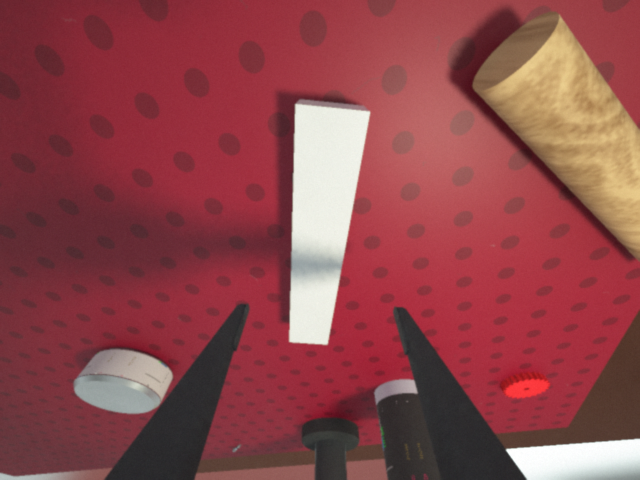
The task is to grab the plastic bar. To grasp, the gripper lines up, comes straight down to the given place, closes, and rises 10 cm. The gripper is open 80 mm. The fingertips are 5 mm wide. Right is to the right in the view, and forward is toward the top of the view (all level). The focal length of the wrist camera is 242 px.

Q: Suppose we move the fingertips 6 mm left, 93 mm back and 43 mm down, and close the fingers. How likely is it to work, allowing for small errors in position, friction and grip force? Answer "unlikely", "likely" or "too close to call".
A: too close to call
